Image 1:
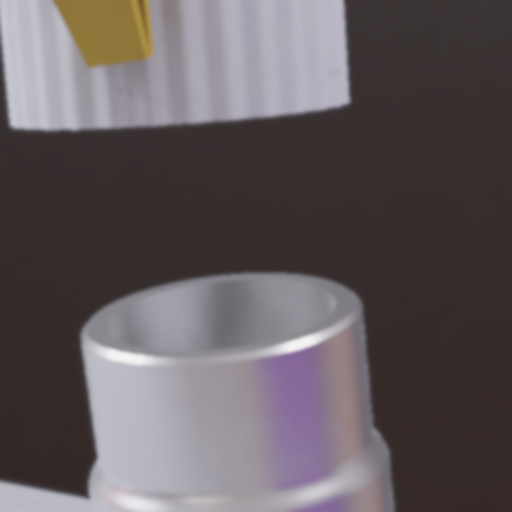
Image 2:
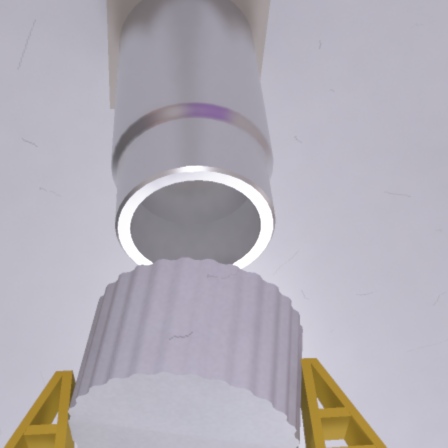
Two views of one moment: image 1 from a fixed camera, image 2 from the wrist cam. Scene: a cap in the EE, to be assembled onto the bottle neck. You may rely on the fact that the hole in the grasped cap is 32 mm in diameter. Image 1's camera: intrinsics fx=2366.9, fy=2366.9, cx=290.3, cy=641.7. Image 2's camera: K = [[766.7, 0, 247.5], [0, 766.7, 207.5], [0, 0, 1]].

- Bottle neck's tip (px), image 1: (220, 313)
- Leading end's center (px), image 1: (180, 112)
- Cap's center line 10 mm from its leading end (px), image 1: (172, 16)
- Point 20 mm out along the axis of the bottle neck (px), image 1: (200, 134)
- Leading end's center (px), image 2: (199, 327)
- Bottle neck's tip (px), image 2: (196, 229)
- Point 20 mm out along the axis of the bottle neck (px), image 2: (200, 309)
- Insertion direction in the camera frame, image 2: [-0.08, -0.69, 0.72]
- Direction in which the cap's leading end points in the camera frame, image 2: [0.07, -0.69, 0.72]
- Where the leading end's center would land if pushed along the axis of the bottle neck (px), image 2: (195, 236)
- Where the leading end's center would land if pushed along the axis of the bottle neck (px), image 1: (204, 313)
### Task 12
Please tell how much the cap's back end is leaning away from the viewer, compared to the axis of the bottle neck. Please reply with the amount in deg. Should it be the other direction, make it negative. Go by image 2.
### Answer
0
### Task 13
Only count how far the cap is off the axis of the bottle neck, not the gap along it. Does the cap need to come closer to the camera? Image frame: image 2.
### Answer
Yes.
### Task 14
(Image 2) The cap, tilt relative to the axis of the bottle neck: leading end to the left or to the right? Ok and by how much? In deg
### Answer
Right, 9 degrees
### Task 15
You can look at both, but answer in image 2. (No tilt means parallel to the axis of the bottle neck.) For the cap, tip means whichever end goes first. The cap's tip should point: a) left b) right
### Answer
a
